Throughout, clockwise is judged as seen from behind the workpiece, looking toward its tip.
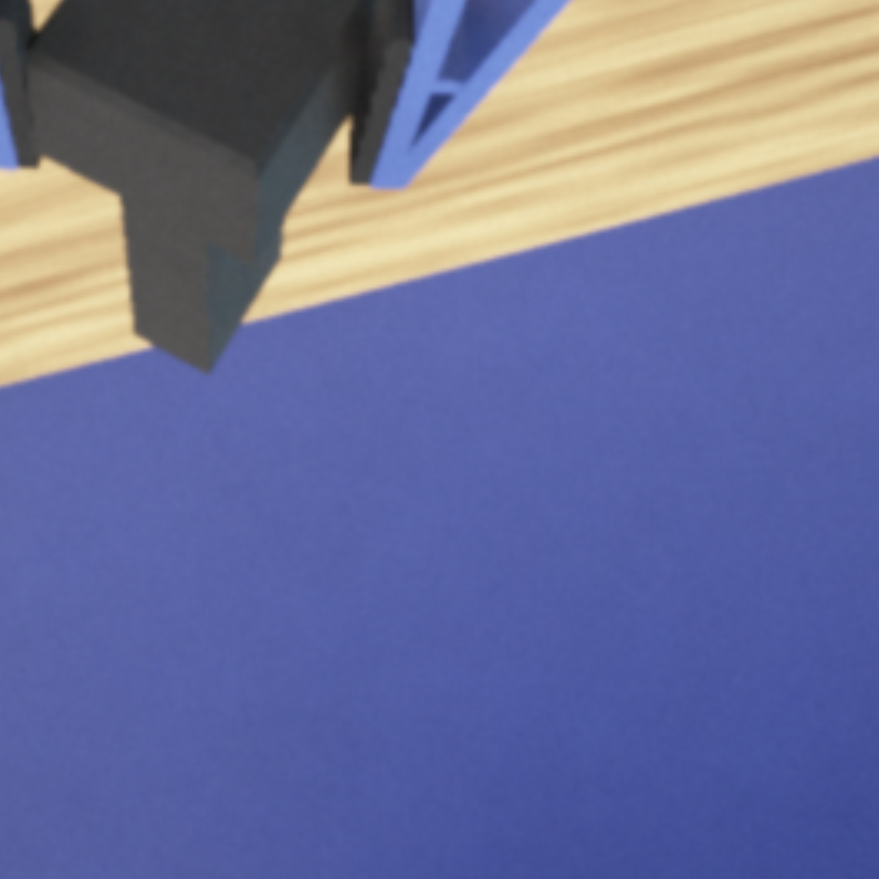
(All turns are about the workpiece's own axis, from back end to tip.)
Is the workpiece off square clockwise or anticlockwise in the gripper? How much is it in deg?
clockwise, 28°
